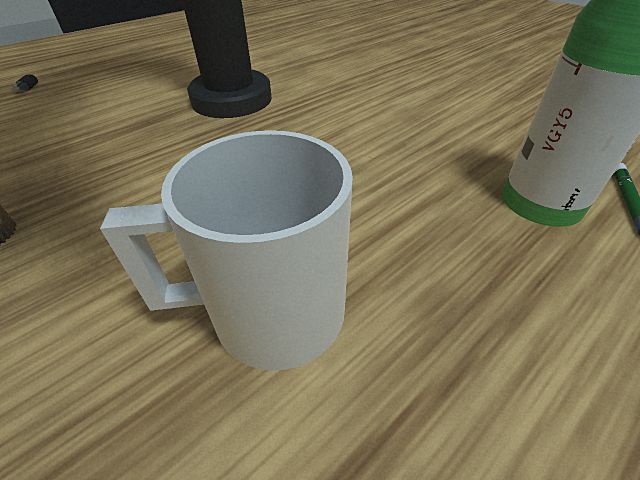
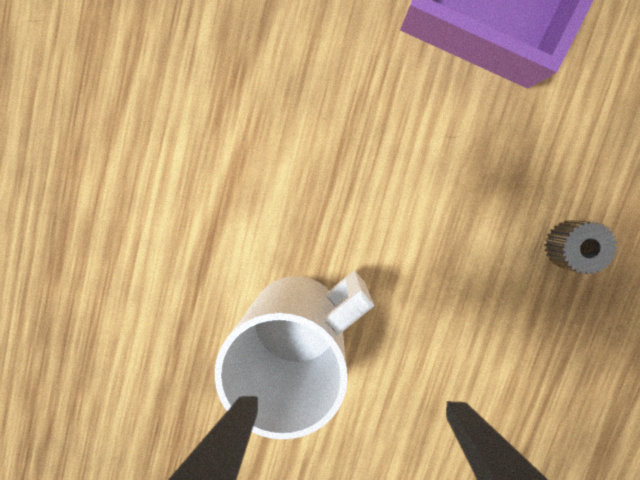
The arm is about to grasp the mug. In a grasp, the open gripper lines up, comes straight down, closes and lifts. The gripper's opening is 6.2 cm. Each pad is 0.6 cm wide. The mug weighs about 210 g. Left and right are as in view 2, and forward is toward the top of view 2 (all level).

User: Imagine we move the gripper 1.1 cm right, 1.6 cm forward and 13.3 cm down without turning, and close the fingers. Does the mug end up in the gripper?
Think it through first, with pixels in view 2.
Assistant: Open fingertips: (312, 271) and (400, 273)
Their height above the table: 3.2 cm
Way in: clear.
The fingers overlap it by 4.6 cm from their tips.
They only catch its edge, so the first finger pushes it aside.
Answer: No.
